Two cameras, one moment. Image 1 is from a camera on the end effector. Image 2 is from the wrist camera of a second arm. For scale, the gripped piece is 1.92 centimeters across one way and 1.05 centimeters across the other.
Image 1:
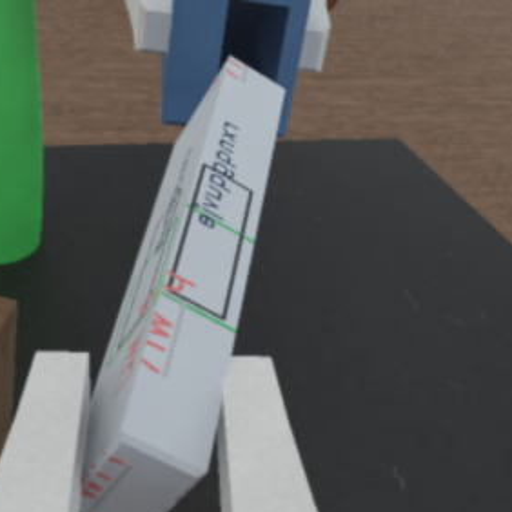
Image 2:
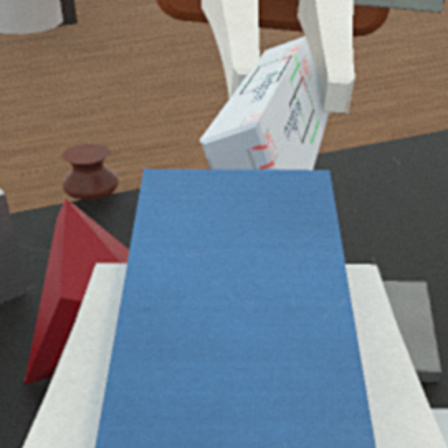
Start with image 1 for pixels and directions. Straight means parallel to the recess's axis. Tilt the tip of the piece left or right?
Left
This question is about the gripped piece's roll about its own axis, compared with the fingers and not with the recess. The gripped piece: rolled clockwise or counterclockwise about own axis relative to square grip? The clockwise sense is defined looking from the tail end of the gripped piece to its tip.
clockwise
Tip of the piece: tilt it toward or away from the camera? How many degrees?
Away, 7.2°
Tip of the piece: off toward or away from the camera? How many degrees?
Toward, 7.2°
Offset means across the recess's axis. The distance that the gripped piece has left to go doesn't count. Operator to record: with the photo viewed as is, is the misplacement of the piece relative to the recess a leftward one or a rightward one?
Leftward
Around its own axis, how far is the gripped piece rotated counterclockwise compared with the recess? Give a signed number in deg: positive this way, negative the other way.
-21.9
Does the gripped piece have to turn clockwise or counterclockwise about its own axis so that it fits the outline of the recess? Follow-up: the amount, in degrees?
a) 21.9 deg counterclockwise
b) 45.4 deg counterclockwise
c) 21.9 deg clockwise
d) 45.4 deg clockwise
a
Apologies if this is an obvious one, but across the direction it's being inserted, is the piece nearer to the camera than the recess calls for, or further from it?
further
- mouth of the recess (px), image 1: (250, 58)
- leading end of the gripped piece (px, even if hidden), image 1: (228, 115)
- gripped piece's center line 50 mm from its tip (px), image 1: (176, 309)
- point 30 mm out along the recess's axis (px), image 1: (262, 118)
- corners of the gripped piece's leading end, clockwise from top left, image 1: (232, 59), (279, 88), (225, 166), (181, 141)
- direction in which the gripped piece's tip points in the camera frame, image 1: [0.18, -0.74, 0.64]
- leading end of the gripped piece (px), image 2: (248, 185)
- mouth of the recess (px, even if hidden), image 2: (216, 251)
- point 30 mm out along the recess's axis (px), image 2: (219, 153)
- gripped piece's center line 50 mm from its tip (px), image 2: (283, 112)
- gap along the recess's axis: 23.6 mm
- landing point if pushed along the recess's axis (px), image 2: (249, 265)
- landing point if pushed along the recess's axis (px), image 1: (222, 69)
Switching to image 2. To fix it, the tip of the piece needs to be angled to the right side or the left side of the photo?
It needs to be angled to the right side.
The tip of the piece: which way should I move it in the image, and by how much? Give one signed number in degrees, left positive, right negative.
-9.5°
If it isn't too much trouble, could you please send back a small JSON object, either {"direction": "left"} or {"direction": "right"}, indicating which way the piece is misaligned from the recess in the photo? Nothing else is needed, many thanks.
{"direction": "right"}
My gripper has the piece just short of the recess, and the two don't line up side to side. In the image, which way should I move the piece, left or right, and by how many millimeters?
Left, 4.9 mm
